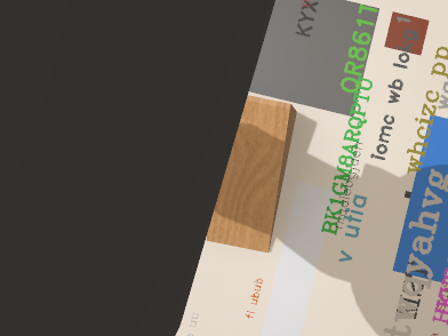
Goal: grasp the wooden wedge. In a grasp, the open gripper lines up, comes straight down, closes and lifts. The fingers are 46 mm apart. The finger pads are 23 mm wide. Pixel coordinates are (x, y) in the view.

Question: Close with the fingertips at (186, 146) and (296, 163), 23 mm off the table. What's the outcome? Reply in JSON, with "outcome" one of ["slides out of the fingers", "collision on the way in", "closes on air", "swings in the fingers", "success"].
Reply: {"outcome": "success"}
